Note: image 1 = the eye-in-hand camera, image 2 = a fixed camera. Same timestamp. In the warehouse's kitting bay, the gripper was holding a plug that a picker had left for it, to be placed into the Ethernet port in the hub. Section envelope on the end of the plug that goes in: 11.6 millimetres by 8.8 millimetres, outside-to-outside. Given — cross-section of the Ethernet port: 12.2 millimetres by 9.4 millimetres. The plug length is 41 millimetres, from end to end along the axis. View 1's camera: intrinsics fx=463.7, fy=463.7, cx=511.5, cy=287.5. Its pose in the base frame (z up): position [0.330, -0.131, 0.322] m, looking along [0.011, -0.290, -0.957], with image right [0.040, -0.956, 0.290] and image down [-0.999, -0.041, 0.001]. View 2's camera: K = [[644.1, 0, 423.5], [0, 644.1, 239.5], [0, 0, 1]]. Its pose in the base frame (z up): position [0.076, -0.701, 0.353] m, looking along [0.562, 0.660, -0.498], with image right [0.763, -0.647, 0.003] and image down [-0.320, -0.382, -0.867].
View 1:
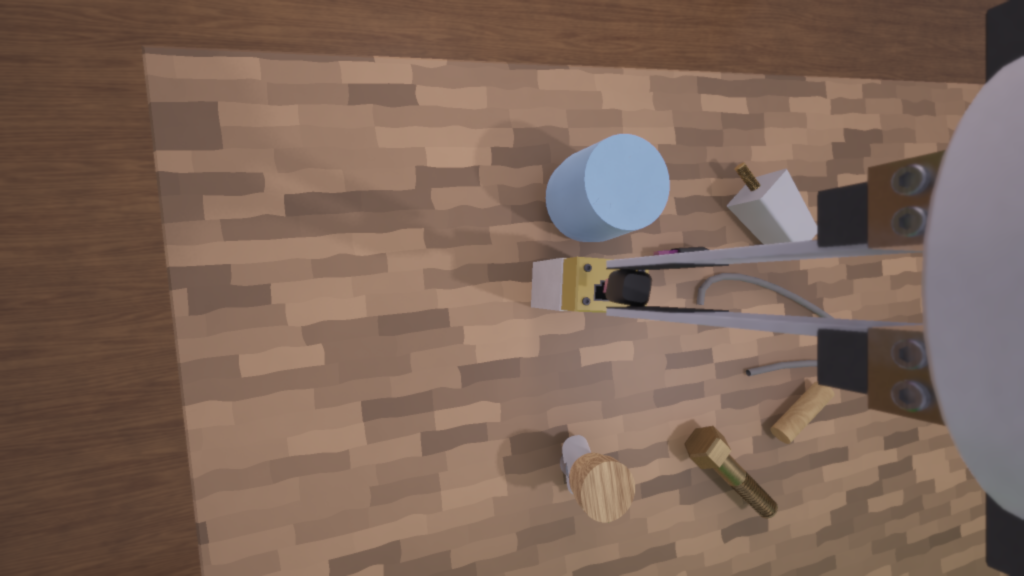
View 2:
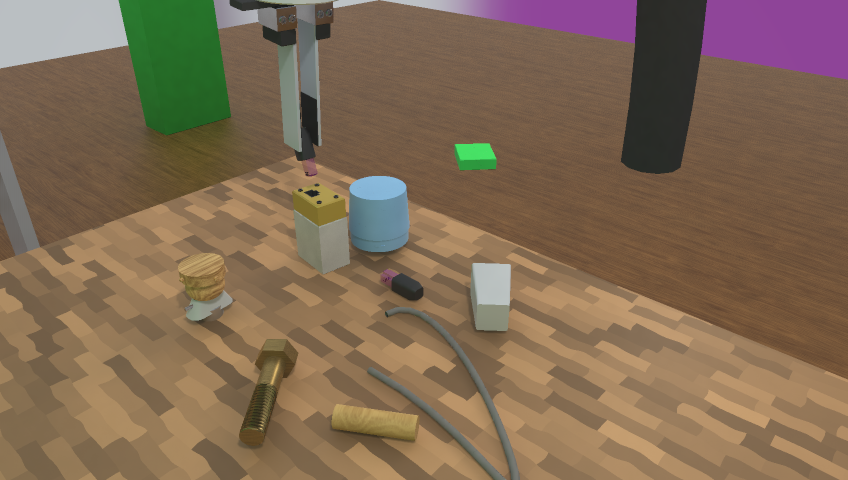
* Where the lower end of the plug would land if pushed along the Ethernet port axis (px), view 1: (601, 287)
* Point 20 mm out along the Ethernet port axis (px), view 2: (309, 172)
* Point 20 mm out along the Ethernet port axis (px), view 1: (626, 293)
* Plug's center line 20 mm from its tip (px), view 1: (625, 287)
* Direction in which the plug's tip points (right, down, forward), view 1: [0.03, -0.01, 1.00]
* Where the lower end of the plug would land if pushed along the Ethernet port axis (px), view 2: (312, 191)
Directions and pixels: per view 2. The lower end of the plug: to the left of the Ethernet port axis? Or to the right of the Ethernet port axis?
Right
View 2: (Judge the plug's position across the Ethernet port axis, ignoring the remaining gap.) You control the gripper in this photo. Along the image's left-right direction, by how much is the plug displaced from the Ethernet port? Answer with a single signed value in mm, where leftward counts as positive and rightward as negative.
-1.0 mm
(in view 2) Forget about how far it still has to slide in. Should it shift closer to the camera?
Yes
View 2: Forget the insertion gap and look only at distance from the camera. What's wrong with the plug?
Too far from the camera.
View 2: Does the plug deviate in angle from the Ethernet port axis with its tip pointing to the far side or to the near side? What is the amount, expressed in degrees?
16° to the near side
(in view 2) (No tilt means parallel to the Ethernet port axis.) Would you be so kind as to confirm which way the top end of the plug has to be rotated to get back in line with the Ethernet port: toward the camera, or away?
Toward
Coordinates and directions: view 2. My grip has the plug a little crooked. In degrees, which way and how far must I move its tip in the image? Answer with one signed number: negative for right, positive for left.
10°
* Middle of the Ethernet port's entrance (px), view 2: (311, 193)
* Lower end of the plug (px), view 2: (311, 175)
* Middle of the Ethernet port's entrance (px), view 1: (605, 292)
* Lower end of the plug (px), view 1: (616, 287)
